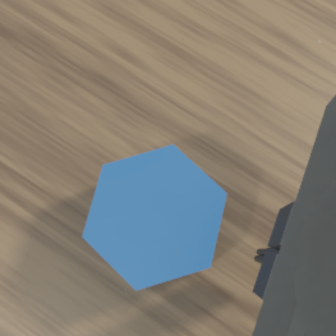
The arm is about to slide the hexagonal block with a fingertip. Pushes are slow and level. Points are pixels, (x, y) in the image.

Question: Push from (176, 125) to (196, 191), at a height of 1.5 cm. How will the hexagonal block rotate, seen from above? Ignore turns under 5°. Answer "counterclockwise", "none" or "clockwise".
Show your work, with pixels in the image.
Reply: In the image, it goes mostly down.
The center of mass is at (158, 217).
The push's line passes right of the center of mass.
Pushing down, right of the center of mass, turns it clockwise.
Answer: clockwise
